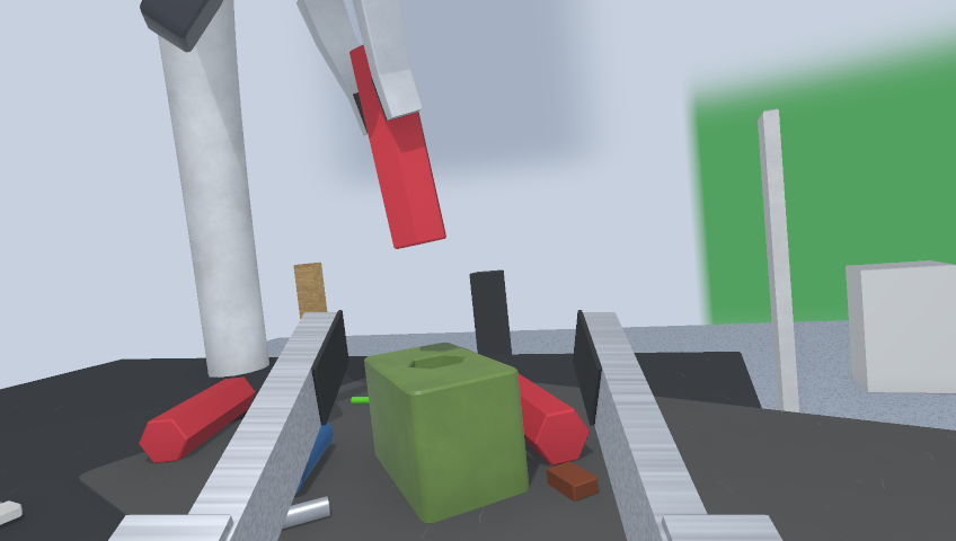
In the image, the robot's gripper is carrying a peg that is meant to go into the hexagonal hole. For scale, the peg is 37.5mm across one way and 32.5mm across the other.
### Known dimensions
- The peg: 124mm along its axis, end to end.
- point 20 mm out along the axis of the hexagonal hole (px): [433, 329]
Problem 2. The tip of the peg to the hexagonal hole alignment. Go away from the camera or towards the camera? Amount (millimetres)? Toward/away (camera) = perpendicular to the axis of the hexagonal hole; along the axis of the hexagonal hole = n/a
Hard to tell from this view: somewhere between 10.0 mm towards and 4.0 mm away. I'd look again from closer, or from another side.
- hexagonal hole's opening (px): [436, 360]
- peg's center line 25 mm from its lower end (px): [412, 205]
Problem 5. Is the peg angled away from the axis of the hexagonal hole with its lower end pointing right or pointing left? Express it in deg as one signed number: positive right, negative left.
6
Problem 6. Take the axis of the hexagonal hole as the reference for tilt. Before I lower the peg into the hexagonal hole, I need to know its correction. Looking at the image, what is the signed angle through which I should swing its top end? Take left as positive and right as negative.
-6°
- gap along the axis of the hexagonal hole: 75.0 mm
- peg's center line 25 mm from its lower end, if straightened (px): [417, 204]
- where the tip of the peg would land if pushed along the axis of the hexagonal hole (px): [433, 359]
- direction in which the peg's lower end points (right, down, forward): [0.21, 0.98, 0.06]
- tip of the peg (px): [421, 243]
